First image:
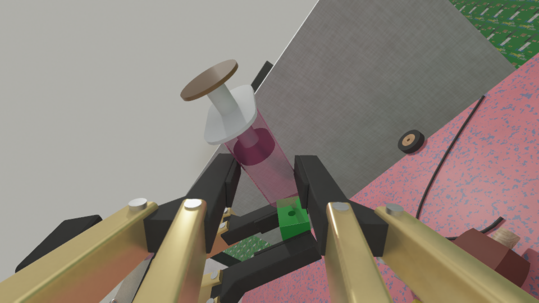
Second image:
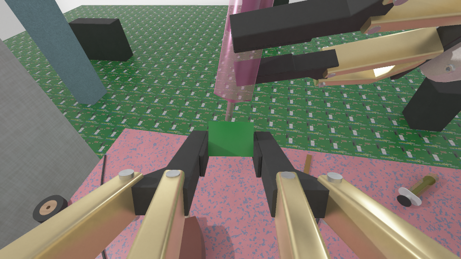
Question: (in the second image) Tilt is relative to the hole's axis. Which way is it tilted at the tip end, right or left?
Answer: left
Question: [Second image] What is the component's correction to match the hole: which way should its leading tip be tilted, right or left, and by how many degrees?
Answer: Right, 10 degrees
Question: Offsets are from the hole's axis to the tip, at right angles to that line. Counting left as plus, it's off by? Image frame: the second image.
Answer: 5 mm
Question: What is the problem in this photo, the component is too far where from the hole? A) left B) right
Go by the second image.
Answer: A
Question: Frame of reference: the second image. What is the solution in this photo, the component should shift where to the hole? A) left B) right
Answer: B
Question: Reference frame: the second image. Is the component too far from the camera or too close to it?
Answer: Too far from the camera, by 2 mm.
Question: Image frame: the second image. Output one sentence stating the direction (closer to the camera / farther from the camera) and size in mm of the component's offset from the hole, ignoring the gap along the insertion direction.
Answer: The component is 2 mm farther from the camera.
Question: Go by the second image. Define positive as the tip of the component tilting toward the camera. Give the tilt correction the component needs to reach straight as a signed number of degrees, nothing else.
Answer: 16
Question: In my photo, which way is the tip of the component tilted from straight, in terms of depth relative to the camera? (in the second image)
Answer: Away from the camera
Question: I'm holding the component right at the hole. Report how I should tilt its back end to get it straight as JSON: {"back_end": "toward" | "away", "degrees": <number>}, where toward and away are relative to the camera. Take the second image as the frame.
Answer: {"back_end": "away", "degrees": 16}
